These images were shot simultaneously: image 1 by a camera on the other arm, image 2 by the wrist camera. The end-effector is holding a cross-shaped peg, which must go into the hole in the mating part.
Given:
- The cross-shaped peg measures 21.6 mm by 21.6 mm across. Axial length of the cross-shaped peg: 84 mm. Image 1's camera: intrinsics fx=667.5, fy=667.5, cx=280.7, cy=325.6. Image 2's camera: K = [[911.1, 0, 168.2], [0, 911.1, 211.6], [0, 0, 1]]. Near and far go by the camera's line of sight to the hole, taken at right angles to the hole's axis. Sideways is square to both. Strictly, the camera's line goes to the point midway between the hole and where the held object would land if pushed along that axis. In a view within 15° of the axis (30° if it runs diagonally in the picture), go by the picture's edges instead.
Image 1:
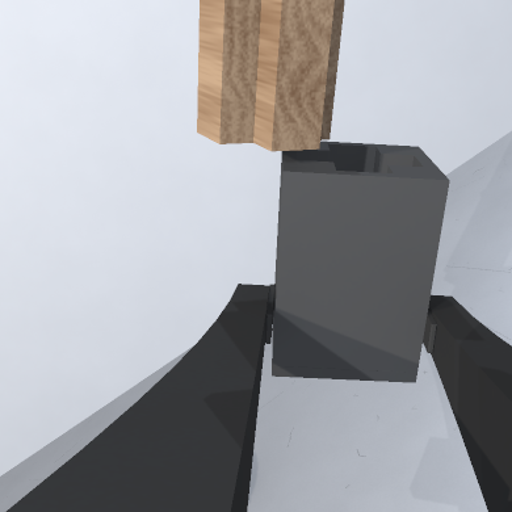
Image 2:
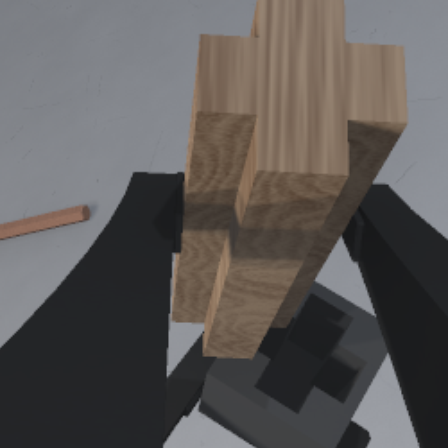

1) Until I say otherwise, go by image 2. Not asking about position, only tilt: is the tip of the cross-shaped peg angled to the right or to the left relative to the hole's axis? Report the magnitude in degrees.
1 deg left
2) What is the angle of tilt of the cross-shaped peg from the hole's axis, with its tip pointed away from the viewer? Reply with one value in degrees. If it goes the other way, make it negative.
1
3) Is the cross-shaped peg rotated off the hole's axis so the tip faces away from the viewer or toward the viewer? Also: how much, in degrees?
1 deg away
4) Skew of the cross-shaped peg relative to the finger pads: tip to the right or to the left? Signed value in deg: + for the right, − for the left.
-1
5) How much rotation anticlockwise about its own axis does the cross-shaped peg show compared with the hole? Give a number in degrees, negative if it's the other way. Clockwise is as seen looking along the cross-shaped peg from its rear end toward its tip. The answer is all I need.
30
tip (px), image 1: [264, 136]
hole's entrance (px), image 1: [358, 157]
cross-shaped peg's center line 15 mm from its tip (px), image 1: [270, 44]
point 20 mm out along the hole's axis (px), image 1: [370, 35]
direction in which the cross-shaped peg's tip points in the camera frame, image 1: [-0.08, 0.89, 0.45]
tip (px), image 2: [229, 301]
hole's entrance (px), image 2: [304, 351]
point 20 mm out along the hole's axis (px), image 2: [322, 322]
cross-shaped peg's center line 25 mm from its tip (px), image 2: [242, 259]
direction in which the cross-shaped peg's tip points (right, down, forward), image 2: [-0.03, 0.37, 0.93]
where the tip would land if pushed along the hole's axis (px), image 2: [228, 305]
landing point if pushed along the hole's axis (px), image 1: [263, 152]
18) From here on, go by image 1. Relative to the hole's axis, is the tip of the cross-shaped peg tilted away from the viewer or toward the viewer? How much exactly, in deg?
1 deg away
